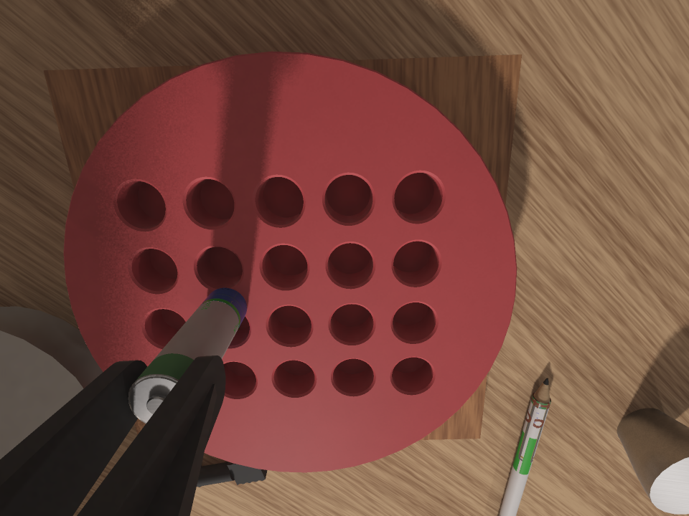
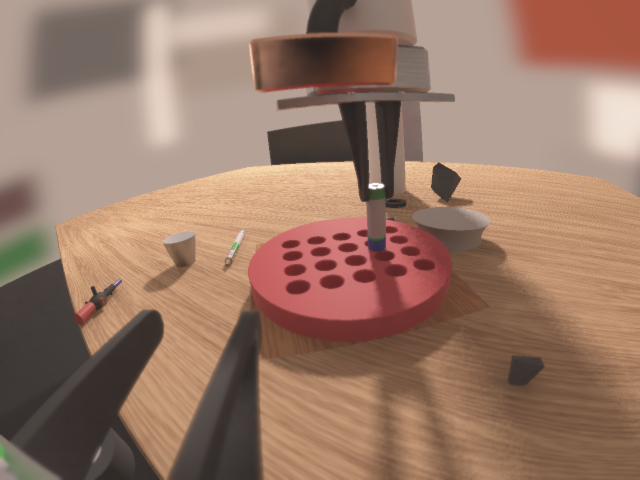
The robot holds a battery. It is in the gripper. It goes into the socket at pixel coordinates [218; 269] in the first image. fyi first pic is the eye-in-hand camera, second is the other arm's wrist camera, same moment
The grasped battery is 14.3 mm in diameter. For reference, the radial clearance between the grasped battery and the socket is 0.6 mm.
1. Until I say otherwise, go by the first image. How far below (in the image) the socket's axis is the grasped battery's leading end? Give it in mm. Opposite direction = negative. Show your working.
Tip at [226, 306], socket at [218, 269]
Gap along the axis ≈ 0.3 mm
Pushed straight in, it lands at [227, 305]
Its miss has a component of 36.7 px down in the image
Scale that way ≈ 2.69 px/mm
Offset = 36.7 / 2.69 = 13.6 mm
Answer: +13.6

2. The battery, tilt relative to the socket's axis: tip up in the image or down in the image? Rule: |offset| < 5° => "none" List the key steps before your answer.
Tip at [226, 306]
50 mm back along its center line: [160, 403]
If it were straight, that would be at [155, 405]
The difference has a component of 2.6 px up in the image
At about 3.85 px/mm, that's 2.6 / 3.85 = 0.7 mm
Its tail end leans asin(0.7 / 50) = 1° that way, so its tip points down in the image
Answer: none

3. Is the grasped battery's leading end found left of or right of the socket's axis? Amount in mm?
right, 1.4 mm
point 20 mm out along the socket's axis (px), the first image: [195, 292]
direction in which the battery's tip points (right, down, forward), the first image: [-0.02, -0.30, 0.96]
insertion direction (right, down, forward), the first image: [0.00, -0.31, 0.95]
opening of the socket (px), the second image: [384, 255]
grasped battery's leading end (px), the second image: [376, 247]
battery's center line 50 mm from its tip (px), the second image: [375, 185]
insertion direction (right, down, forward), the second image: [0.08, 0.91, 0.41]
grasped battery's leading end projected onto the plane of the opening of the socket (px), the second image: [376, 248]

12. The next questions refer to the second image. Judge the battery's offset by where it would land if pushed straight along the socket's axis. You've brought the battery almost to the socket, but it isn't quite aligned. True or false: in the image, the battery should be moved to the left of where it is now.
False

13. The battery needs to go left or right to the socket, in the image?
Right
